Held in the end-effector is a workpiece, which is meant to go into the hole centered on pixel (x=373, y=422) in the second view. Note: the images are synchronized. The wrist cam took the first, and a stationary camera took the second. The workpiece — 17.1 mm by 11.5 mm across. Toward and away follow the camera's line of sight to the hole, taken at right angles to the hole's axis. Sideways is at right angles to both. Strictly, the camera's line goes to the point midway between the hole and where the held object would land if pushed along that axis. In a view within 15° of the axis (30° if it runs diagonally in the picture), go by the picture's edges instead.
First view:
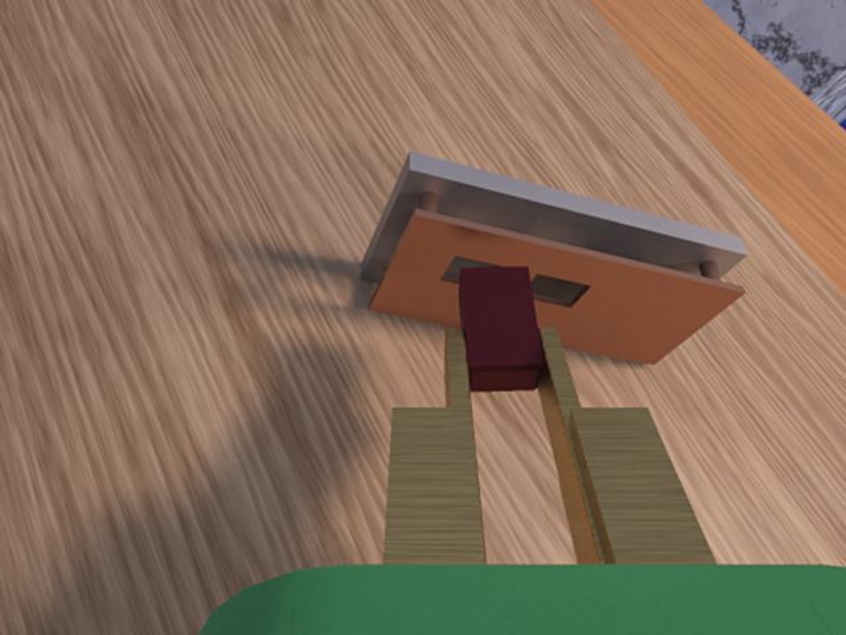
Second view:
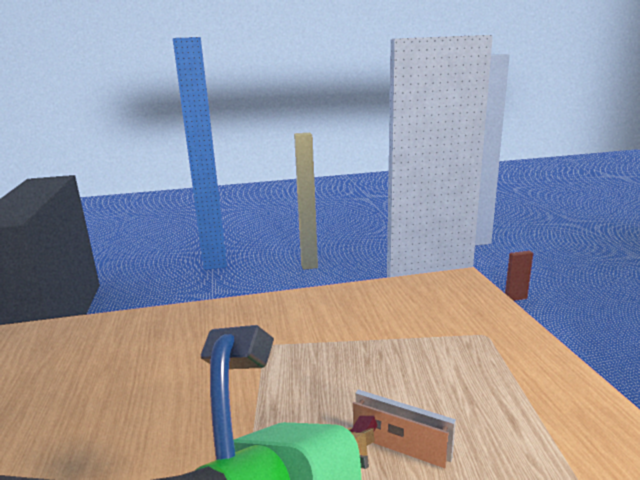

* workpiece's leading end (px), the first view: (492, 278)
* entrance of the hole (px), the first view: (476, 274)
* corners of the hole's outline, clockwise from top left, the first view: (454, 255), (513, 268), (496, 292), (439, 280)
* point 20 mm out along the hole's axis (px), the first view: (479, 335)
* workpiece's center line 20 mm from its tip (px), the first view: (499, 344)
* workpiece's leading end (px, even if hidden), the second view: (368, 419)
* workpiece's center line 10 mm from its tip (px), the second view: (365, 426)
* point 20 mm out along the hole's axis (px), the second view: (365, 435)
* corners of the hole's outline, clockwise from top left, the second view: (365, 415), (381, 421), (381, 430), (365, 424)
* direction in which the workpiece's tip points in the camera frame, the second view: [0.45, -0.32, 0.83]
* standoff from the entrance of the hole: 9.9 mm
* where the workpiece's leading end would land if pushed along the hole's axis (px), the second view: (372, 413)
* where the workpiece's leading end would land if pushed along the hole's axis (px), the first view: (489, 248)

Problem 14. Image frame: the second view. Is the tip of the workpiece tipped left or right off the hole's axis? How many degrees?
1° left

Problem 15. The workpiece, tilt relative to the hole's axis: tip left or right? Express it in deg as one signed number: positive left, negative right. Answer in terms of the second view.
1

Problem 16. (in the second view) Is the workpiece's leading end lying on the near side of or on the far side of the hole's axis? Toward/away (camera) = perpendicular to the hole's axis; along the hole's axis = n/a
near side

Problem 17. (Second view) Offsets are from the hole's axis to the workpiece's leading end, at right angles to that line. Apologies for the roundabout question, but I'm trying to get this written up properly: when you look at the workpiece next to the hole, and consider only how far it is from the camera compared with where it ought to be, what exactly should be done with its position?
Move it farther from the camera

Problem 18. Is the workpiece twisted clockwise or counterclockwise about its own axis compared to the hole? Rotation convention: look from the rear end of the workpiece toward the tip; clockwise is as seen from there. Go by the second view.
counterclockwise

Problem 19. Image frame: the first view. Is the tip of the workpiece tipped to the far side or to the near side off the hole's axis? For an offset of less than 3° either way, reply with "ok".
ok

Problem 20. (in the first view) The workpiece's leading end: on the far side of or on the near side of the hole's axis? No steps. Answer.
near side

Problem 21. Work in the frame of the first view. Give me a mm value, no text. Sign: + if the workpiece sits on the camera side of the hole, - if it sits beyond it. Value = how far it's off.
10.8
